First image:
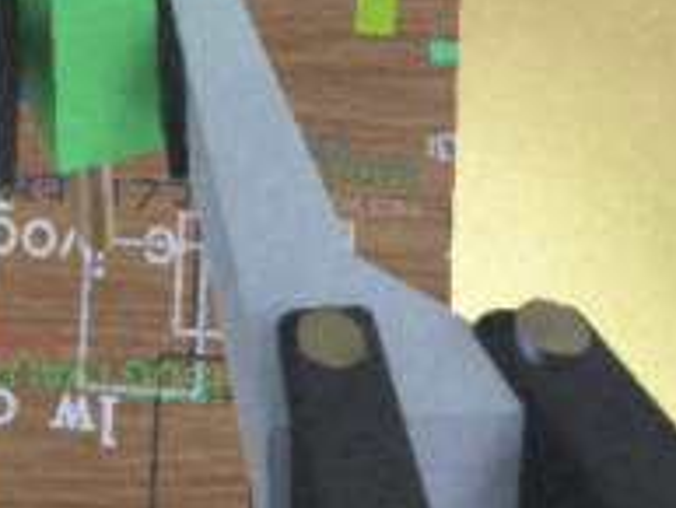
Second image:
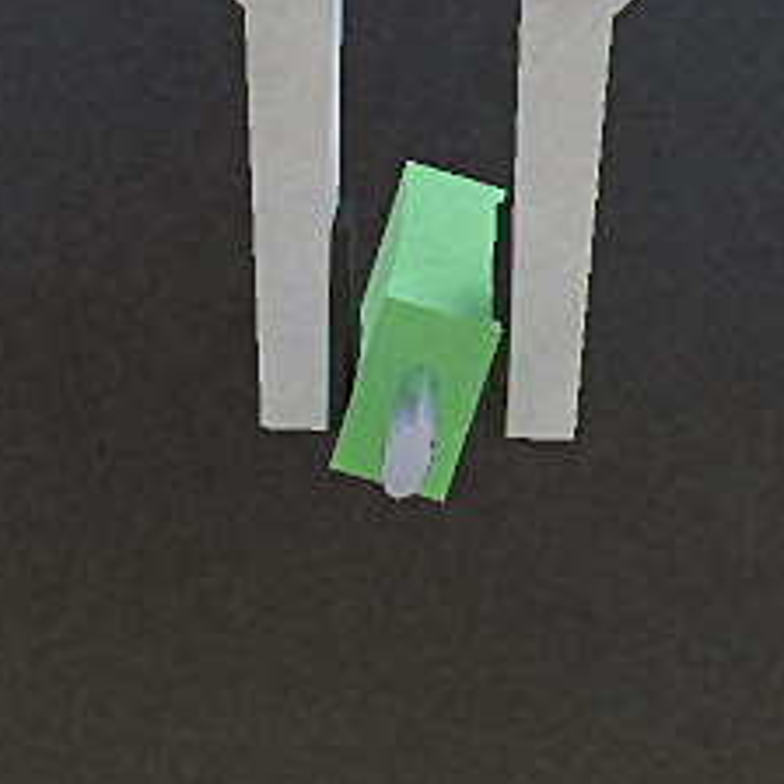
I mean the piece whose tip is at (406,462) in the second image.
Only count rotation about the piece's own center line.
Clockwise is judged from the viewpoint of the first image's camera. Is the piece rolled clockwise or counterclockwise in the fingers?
Counterclockwise

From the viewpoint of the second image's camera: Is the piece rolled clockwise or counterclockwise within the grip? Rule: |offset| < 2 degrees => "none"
Clockwise
